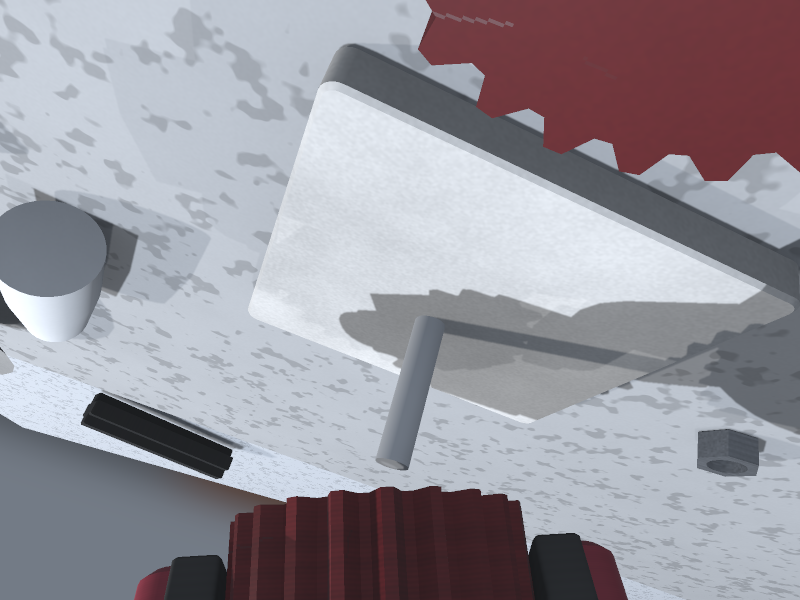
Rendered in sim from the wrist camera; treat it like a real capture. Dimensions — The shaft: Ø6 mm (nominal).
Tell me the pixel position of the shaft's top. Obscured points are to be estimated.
(391, 464)

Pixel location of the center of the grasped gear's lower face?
(377, 519)

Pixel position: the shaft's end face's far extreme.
(390, 468)

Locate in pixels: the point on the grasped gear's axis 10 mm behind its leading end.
(380, 581)

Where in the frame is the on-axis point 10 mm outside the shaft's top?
(376, 522)

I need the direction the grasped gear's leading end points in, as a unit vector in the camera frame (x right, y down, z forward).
[-0.06, -0.87, 0.49]

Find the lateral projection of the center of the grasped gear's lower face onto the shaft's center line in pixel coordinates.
(378, 515)

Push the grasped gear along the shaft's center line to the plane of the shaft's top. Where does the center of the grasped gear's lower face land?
(391, 470)

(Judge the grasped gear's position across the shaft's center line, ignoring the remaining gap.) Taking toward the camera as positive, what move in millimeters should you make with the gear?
4.3 mm

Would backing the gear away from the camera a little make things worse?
Yes

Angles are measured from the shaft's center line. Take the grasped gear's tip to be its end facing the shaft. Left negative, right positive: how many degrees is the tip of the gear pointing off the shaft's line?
-18.3°

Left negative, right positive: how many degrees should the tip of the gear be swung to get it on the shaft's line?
18.3°
